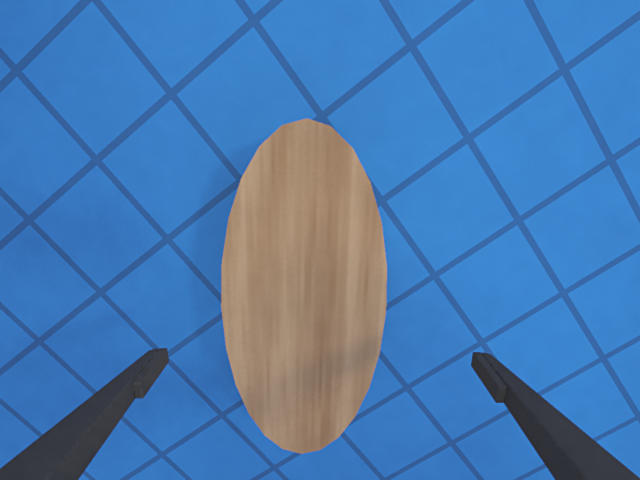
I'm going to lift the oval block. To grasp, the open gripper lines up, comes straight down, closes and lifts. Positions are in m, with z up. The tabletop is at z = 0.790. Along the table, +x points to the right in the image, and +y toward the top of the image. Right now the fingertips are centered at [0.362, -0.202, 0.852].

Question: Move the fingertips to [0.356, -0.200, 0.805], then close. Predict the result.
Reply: It's held firmly, and lifts cleanly.

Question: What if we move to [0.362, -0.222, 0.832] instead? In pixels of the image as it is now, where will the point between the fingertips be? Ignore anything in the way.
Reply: [320, 371]

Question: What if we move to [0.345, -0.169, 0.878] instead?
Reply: [234, 288]
